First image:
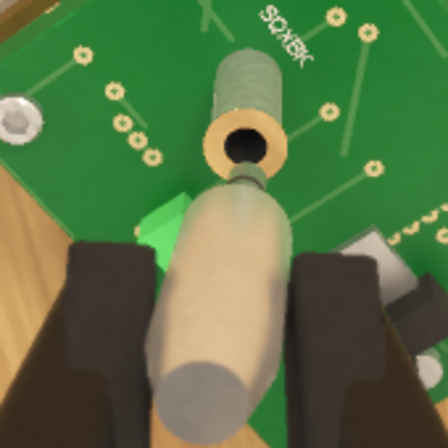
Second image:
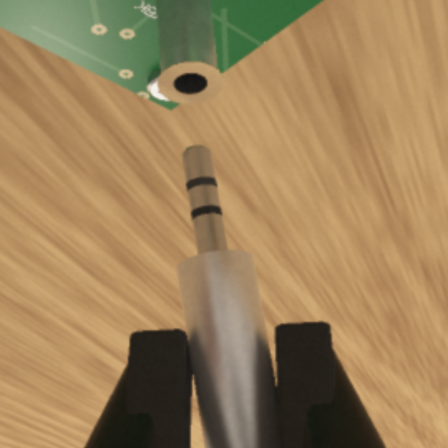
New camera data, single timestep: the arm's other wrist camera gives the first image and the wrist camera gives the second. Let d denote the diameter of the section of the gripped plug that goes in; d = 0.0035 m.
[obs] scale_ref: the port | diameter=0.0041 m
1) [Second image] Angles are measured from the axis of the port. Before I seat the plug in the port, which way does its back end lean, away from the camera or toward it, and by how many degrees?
Away from the camera, by 9.3 degrees.
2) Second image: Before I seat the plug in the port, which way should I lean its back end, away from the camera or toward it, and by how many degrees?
Toward the camera, by 9.3 degrees.
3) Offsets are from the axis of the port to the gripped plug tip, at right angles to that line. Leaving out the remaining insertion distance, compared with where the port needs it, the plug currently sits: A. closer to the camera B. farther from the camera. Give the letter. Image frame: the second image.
B
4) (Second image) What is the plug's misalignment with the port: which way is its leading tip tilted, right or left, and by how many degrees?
Left, 4.0 degrees
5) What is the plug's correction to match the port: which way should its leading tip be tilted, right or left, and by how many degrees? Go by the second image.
Right, 4.0 degrees
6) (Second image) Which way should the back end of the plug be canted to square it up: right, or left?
It should be canted left.
